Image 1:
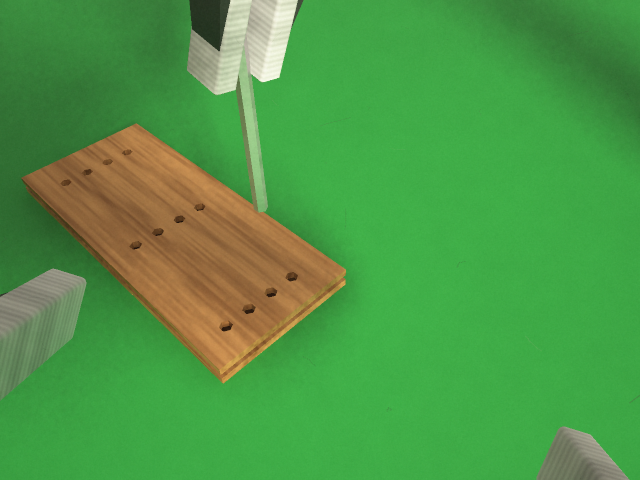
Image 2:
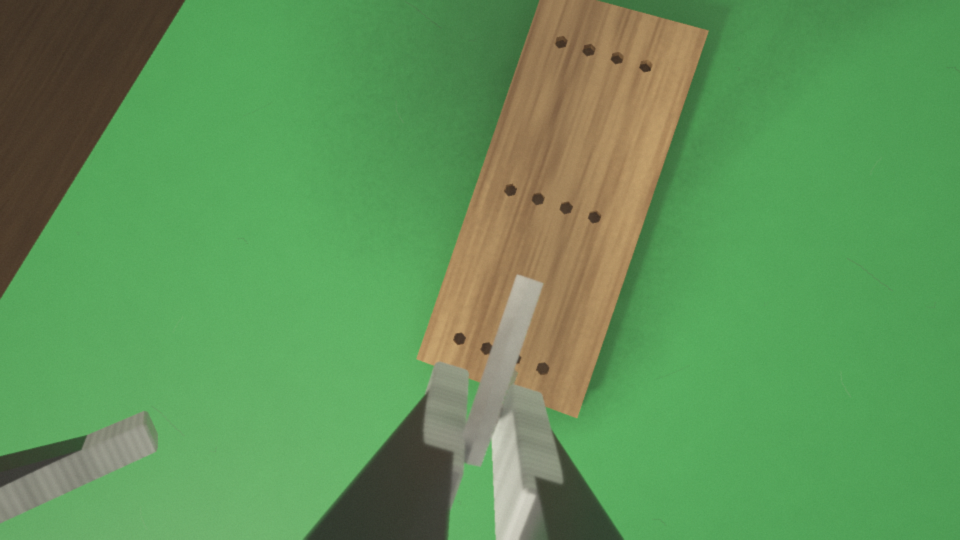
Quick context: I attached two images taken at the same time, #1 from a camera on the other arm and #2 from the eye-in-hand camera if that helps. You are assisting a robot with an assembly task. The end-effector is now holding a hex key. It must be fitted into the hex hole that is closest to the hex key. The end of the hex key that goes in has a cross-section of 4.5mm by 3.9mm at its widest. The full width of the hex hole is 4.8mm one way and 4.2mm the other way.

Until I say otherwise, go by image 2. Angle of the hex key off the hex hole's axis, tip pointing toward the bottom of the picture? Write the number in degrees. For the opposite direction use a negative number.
0
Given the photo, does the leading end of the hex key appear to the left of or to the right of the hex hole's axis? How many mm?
0 mm
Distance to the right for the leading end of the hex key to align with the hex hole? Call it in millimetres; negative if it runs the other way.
0
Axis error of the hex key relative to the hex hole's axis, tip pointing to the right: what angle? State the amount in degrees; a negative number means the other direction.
1
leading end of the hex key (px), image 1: x=261, y=208
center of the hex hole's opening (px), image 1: x=270, y=292
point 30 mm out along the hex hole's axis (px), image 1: x=263, y=231
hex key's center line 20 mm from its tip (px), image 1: x=253, y=156
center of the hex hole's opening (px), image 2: x=514, y=358
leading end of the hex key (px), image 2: x=510, y=374
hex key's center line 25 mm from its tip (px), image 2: x=502, y=389
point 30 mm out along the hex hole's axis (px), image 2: x=510, y=370
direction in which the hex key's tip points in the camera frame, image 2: [0.13, 0.05, 0.99]
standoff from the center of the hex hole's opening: 40 mm
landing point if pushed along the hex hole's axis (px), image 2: x=516, y=357
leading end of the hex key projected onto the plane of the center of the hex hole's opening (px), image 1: x=270, y=291
